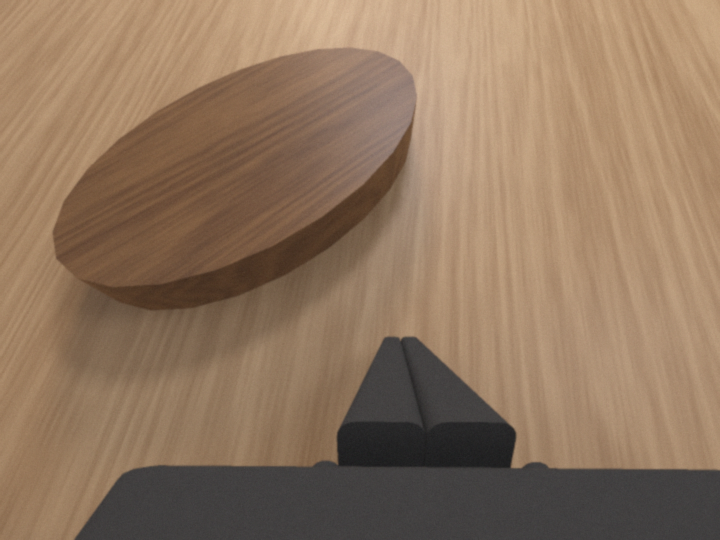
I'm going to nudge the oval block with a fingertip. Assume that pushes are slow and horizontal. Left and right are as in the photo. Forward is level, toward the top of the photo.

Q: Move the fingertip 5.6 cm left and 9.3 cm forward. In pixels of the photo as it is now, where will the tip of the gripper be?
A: (261, 142)

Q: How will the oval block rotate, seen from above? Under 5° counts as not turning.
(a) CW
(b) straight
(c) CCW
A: c
